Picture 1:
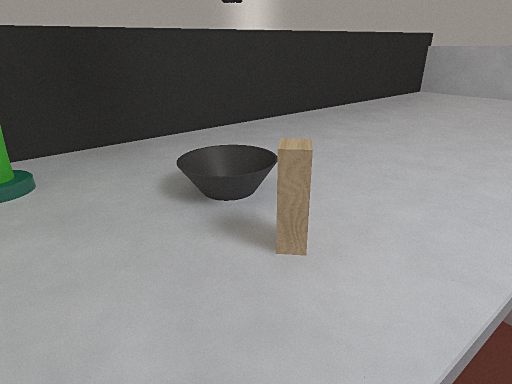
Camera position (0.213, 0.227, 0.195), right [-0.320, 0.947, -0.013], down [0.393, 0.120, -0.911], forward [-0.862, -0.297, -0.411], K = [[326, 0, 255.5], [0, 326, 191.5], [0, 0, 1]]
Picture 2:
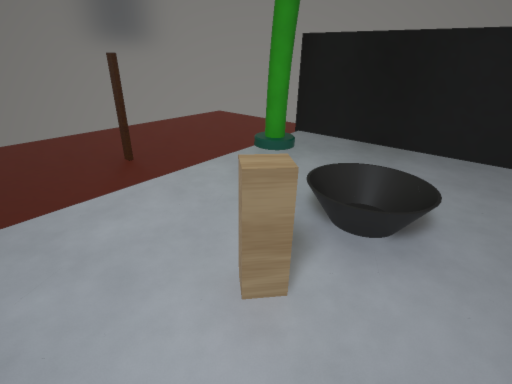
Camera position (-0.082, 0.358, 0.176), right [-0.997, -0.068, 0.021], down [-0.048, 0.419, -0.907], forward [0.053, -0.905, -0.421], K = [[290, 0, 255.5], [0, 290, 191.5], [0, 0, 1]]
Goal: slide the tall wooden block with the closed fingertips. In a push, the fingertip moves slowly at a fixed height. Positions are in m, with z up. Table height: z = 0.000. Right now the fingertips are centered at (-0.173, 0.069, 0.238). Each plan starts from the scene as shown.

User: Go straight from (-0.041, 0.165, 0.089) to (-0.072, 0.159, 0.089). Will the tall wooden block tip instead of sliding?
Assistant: Yes.

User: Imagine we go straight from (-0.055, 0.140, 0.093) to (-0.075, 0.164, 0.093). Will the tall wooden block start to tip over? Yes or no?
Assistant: Yes

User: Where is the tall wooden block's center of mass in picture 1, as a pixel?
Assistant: (293, 197)
